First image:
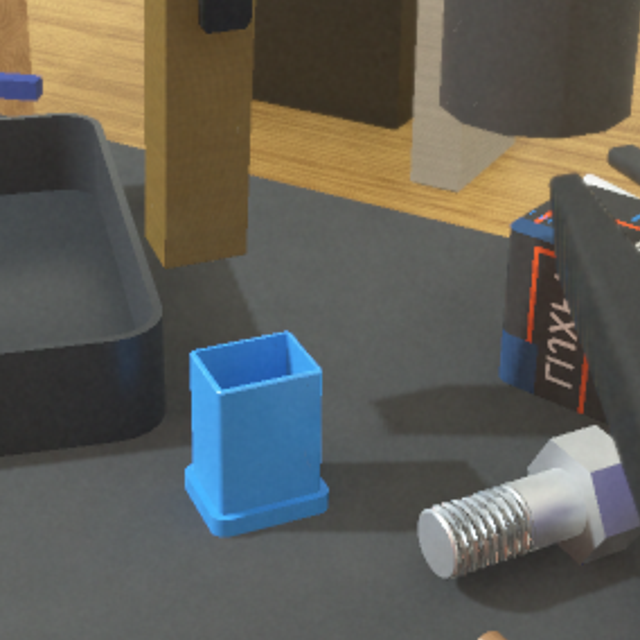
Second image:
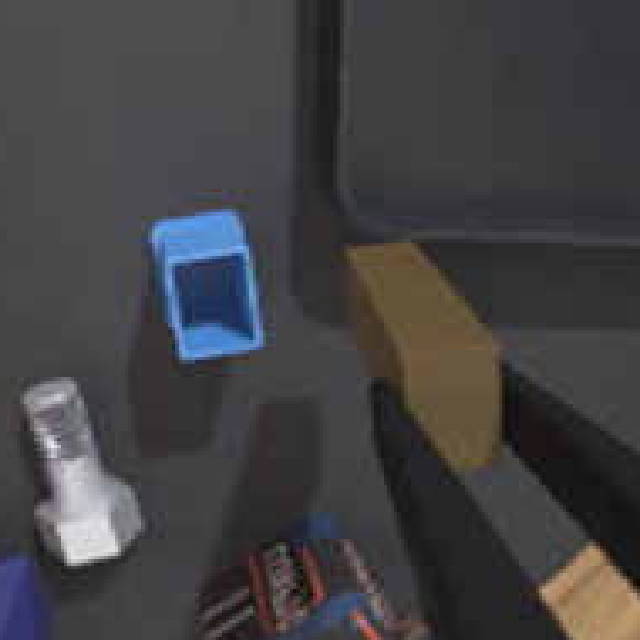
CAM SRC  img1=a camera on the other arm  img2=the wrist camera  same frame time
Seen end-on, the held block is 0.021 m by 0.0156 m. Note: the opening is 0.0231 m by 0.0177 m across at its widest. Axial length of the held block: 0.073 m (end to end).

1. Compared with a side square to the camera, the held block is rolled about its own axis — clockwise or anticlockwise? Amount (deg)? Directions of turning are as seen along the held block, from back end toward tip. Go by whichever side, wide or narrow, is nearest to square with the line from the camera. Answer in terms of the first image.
20° anticlockwise
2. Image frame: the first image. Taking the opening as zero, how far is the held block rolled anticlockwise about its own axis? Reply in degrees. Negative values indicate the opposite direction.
0
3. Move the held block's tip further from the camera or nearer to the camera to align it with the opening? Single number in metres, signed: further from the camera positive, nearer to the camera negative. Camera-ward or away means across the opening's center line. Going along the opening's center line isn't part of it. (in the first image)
-0.0355
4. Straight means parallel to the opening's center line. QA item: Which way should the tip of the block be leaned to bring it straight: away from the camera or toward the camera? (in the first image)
The tip should be leaned 5° toward the camera.
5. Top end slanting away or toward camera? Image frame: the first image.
toward
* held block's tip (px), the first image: (195, 246)
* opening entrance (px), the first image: (255, 360)
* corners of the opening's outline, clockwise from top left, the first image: (194, 352), (286, 333), (317, 369), (221, 390)
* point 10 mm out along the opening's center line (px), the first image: (255, 322)
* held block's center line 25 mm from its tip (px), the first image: (196, 156)
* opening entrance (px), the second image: (214, 304)
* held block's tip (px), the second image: (382, 288)
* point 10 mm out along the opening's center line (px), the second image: (218, 316)
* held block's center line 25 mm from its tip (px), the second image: (401, 321)
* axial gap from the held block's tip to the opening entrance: 0.0117 m
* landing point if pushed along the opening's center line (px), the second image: (369, 276)
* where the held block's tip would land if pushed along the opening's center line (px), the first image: (196, 288)
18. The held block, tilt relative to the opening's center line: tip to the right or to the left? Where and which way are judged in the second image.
right
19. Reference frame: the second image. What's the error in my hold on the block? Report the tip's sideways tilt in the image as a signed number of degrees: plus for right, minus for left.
6°
